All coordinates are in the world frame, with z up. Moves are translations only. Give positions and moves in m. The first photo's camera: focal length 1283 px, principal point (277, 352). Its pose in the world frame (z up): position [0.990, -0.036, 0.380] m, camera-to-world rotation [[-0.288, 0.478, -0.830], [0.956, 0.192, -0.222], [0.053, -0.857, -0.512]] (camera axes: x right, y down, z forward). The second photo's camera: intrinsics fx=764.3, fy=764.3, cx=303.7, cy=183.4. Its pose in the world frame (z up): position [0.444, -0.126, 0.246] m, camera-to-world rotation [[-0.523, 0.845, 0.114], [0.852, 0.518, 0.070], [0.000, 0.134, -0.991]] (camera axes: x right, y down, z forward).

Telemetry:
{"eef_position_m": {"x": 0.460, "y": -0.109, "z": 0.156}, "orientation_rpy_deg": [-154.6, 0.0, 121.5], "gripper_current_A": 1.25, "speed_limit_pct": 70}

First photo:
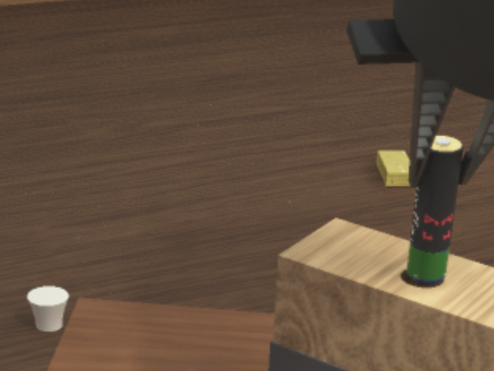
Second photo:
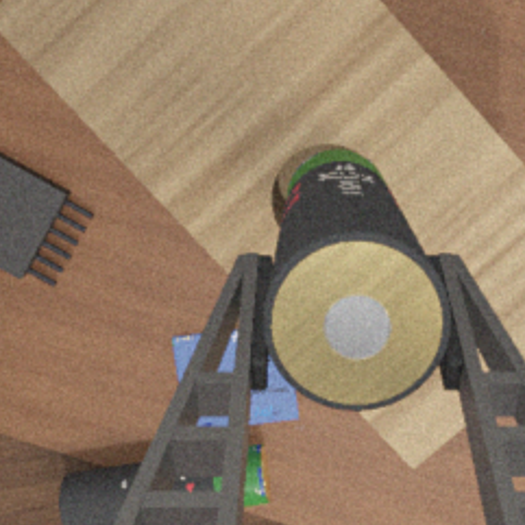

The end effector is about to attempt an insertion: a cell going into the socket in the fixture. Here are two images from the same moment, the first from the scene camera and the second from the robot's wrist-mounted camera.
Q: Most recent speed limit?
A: 70%
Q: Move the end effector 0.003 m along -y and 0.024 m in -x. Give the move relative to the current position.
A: {"x": -0.024, "y": -0.003, "z": 0.000}
